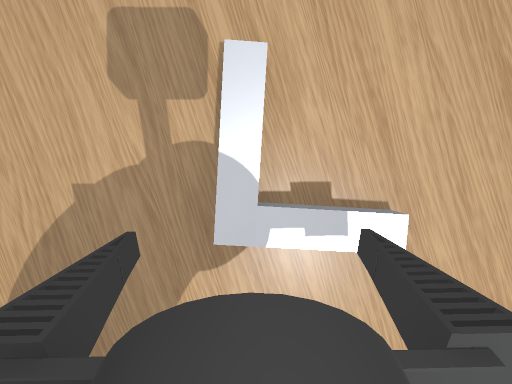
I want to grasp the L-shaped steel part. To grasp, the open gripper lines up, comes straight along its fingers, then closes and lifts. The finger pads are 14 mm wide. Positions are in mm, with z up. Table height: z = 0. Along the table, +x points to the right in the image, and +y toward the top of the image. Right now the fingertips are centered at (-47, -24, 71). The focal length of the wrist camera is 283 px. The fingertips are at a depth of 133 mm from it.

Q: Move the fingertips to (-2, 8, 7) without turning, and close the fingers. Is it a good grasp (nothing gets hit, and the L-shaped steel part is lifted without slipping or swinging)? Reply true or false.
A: false

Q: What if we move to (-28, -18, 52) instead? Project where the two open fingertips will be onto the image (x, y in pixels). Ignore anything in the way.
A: (187, 223) and (380, 221)

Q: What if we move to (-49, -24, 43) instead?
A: (153, 231) and (334, 229)

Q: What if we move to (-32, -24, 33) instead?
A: (187, 228) and (358, 226)

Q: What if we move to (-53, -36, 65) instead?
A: (129, 263) and (340, 260)

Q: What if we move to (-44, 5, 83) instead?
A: (132, 181) and (377, 179)

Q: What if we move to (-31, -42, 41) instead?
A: (186, 259) and (364, 256)

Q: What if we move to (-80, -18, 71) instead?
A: (64, 230) and (288, 228)

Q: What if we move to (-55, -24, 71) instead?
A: (120, 244) and (341, 241)
